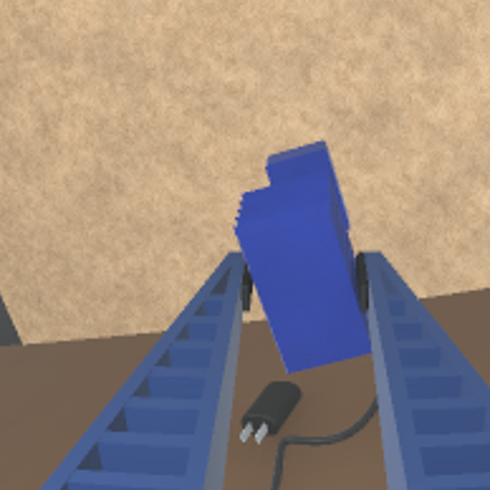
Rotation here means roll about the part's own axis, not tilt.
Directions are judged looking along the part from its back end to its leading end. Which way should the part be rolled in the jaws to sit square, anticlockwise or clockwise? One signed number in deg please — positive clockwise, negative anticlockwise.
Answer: +16.7
